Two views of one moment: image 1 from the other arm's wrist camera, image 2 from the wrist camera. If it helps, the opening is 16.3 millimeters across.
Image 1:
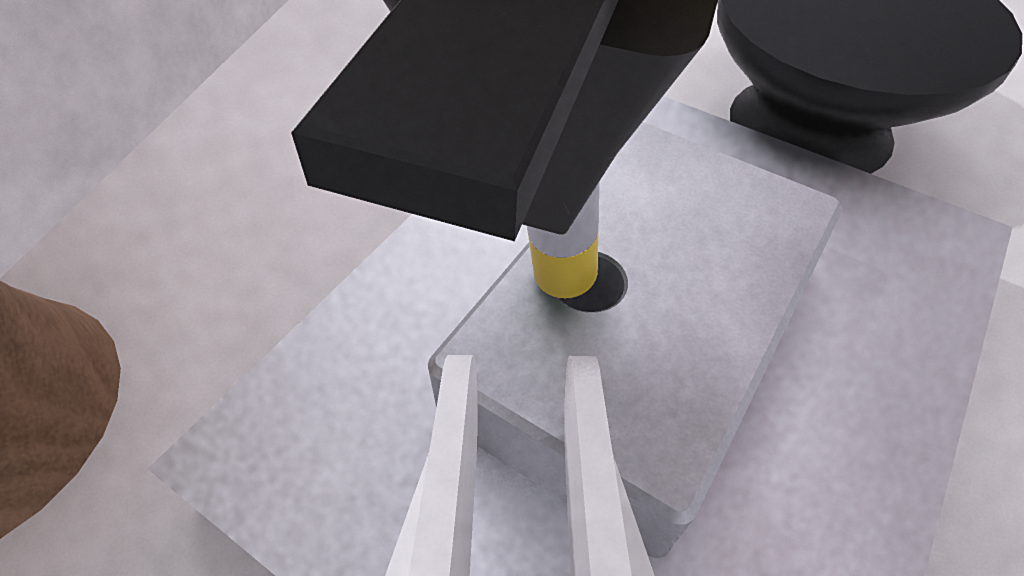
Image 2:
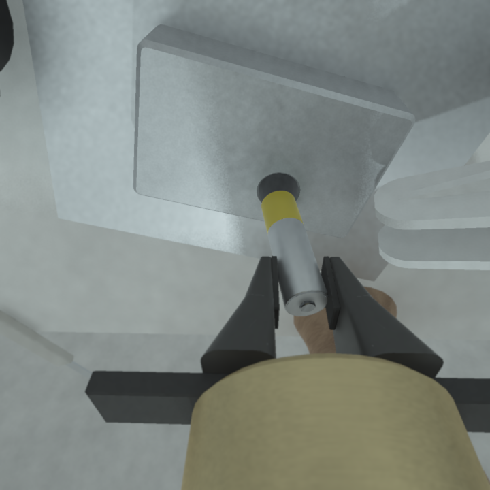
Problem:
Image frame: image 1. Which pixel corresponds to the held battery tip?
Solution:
[565, 271]
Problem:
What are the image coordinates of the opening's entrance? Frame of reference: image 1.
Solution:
[588, 280]
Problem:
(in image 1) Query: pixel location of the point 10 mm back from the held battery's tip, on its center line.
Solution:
[564, 246]
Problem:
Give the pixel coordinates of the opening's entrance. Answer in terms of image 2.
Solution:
[278, 191]
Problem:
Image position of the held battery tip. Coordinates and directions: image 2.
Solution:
[278, 203]
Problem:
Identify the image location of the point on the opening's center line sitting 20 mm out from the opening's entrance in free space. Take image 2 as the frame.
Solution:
[280, 222]
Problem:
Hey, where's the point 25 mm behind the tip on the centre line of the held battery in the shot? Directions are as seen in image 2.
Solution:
[290, 247]
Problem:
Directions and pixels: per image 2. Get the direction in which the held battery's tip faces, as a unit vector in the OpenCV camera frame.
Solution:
[-0.12, -0.72, 0.69]
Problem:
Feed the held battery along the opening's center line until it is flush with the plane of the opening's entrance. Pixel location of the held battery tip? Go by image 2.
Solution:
[278, 202]
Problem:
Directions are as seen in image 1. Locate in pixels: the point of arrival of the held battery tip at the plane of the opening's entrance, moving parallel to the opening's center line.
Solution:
[565, 274]
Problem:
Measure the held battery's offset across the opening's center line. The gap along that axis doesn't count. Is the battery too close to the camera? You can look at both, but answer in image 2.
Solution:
No.
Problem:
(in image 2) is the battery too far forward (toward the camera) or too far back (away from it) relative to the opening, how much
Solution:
too far back, 5.4 mm
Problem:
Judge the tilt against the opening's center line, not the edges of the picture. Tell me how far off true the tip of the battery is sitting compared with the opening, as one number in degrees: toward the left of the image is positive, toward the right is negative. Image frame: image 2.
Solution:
8°
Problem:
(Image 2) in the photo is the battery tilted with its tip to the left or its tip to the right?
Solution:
left
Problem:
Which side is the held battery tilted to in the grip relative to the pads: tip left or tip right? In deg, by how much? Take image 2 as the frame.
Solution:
9 deg left
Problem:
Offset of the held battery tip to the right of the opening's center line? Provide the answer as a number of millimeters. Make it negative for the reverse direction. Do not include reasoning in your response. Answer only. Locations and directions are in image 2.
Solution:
-0.4
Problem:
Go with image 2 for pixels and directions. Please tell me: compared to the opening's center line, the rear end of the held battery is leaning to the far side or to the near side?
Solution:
far side
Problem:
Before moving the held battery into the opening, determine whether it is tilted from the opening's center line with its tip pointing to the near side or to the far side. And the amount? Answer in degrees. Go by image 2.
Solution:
4 deg to the near side
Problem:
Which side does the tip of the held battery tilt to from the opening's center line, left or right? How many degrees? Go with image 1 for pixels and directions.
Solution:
5 deg right
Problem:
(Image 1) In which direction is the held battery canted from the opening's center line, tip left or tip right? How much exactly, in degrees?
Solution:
5 deg right
